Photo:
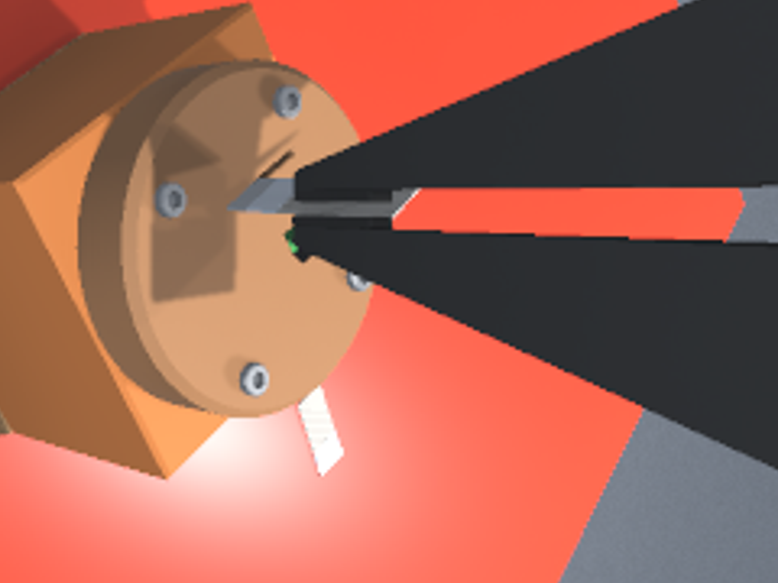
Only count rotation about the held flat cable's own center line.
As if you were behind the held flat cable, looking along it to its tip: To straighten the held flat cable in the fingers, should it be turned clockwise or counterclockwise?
Clockwise
